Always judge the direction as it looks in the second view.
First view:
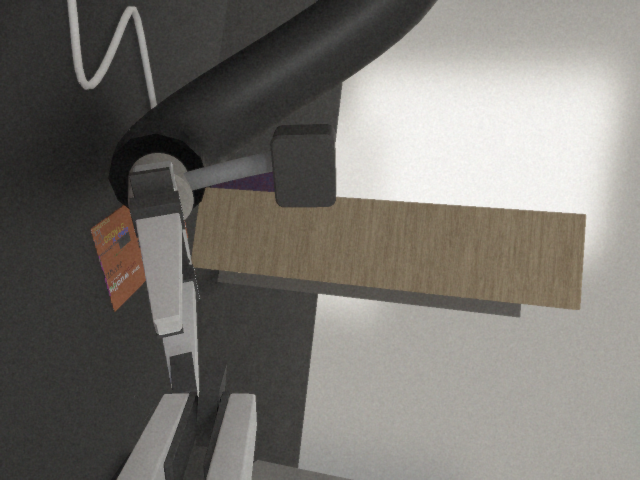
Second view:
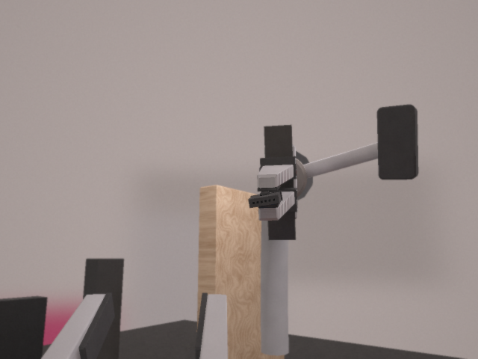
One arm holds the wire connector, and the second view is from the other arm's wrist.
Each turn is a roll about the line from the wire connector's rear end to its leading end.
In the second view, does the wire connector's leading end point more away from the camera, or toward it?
toward
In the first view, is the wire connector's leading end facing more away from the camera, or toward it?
away
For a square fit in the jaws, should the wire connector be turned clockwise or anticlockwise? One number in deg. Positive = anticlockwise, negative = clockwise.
-7
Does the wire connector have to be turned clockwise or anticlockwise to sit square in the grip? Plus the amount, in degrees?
7° clockwise
